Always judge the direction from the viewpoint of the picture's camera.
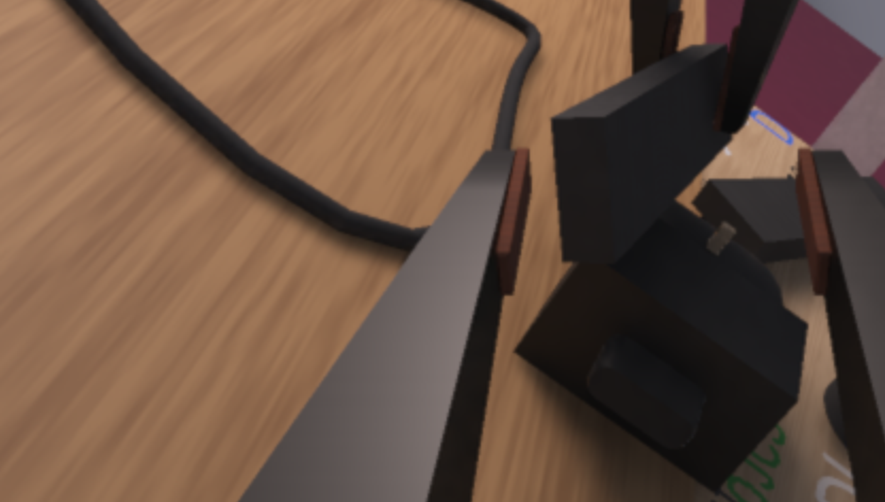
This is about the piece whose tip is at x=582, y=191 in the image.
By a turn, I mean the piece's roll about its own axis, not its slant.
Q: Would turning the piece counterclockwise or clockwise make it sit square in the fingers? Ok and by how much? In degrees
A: 15° clockwise

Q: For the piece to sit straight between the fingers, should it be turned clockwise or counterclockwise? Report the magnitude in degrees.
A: 15° clockwise

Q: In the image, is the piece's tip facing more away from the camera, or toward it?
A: Toward
